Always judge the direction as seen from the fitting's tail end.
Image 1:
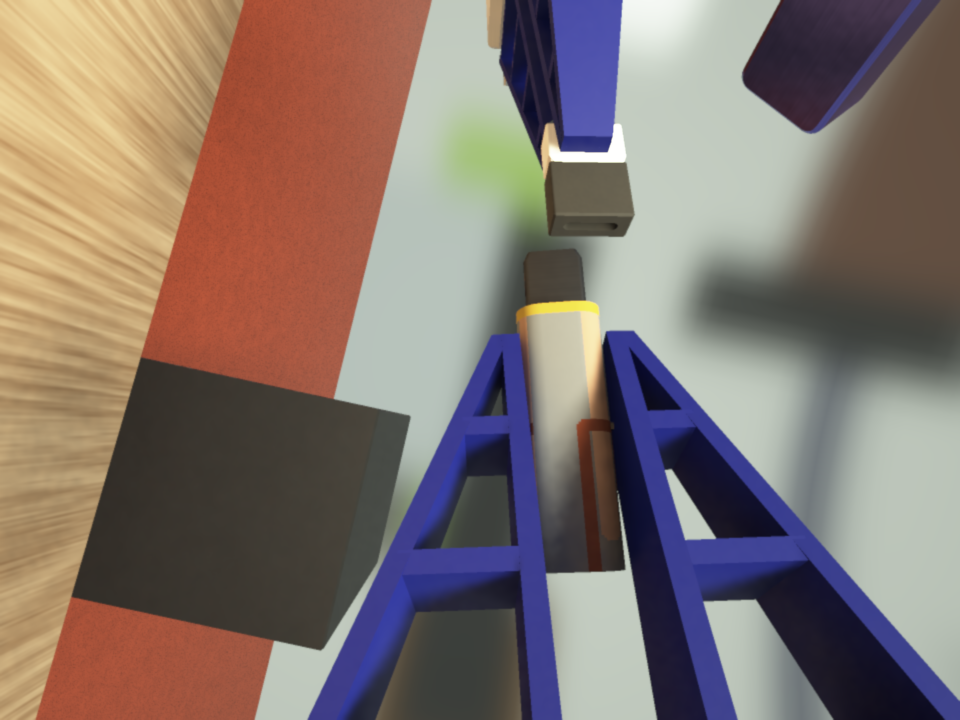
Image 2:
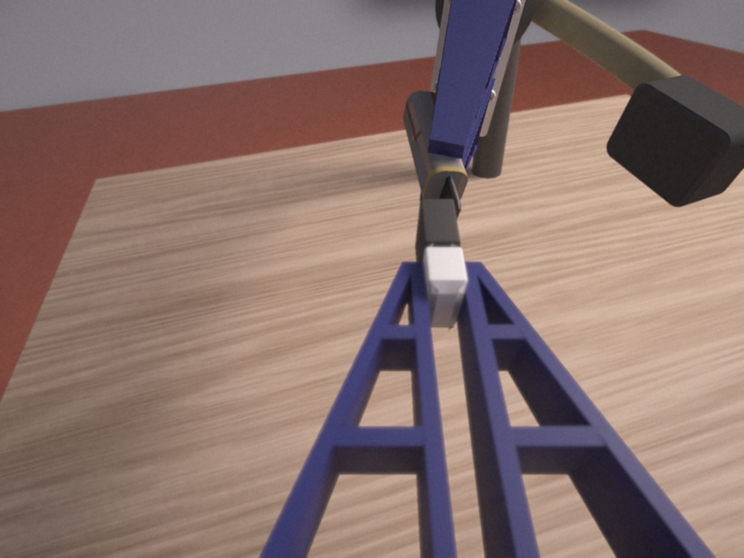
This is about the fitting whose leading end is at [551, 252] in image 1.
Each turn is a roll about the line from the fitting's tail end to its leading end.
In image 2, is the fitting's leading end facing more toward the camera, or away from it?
toward
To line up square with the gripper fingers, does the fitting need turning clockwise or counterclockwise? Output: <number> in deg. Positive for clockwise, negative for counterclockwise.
+5.7
